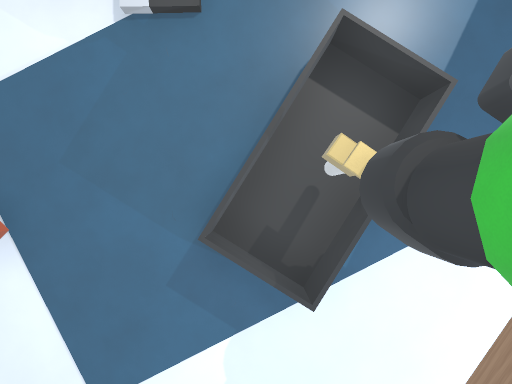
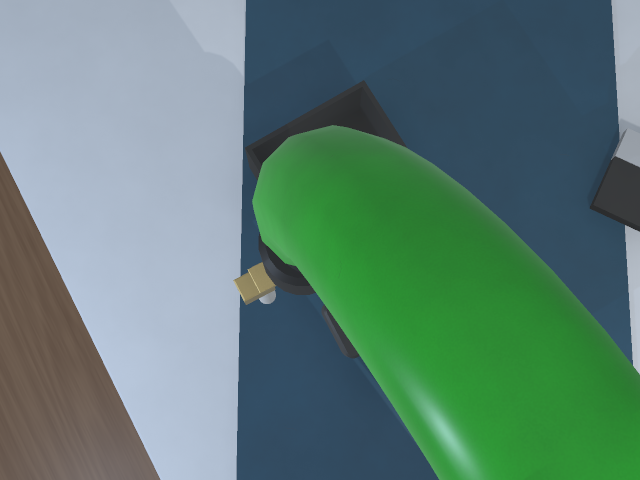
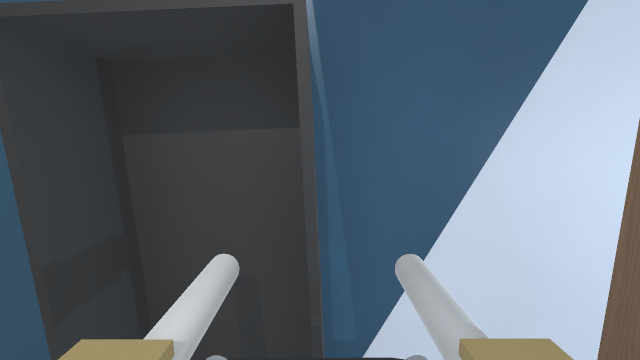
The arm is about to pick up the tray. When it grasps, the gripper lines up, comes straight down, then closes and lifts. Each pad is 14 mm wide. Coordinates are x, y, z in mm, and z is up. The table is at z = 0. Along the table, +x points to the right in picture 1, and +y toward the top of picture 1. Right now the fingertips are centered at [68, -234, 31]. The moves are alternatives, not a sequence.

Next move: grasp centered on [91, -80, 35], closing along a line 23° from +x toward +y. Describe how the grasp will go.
A finger hits the tray on the way in.

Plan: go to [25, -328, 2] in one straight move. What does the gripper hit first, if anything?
The tray

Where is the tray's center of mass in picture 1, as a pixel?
[319, 163]

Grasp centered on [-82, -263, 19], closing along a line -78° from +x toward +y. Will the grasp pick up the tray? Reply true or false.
false

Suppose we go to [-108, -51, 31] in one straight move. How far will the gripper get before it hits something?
About 37 mm

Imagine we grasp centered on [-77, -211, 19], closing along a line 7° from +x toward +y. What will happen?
A finger hits the tray on the way in.

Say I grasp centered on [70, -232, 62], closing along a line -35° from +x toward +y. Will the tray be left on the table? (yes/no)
yes

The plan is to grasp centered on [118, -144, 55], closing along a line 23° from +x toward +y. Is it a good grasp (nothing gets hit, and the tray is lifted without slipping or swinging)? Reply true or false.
false

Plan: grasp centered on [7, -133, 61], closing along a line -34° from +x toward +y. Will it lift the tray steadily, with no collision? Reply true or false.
false

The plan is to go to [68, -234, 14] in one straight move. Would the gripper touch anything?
No
